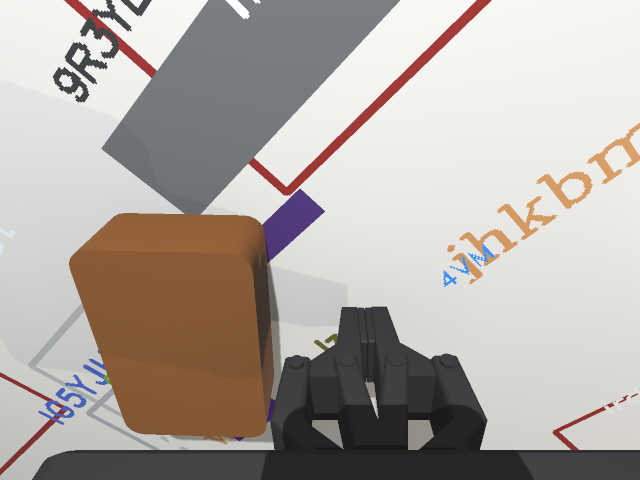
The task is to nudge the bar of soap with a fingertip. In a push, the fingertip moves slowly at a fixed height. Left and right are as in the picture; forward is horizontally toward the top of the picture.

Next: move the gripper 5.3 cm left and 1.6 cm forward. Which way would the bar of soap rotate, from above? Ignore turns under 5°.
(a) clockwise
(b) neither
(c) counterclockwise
c
